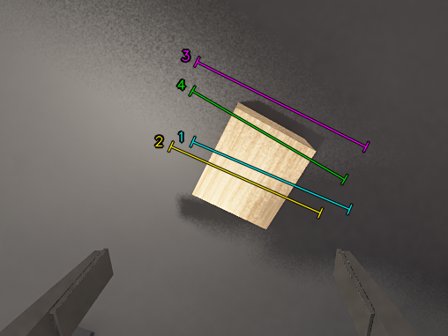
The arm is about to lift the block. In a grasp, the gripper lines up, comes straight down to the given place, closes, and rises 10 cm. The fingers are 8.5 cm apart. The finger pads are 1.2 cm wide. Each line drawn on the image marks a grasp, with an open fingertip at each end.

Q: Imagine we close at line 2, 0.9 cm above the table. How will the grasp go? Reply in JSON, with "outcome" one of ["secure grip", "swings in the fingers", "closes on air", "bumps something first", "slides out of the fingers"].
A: {"outcome": "secure grip"}
